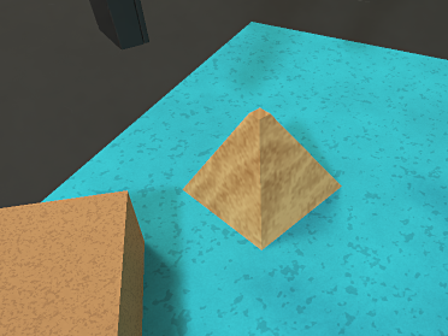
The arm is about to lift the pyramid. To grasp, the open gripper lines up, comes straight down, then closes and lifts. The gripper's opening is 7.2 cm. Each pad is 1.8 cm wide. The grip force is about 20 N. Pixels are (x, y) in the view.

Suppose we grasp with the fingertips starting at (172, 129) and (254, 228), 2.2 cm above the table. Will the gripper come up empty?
Yes
